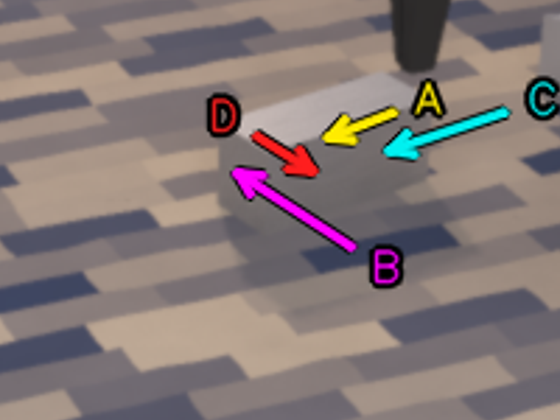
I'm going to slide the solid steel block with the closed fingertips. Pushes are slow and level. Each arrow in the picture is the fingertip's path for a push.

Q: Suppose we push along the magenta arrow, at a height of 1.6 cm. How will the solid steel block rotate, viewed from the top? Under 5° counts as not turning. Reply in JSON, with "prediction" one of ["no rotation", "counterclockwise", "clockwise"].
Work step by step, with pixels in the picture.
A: The push goes from (351, 246) to (237, 173).
In the picture, it goes mostly left.
The center of mass is at (325, 151).
The push's line passes below the center of mass.
Pushing left, below the center of mass, turns it clockwise.
Answer: {"prediction": "clockwise"}
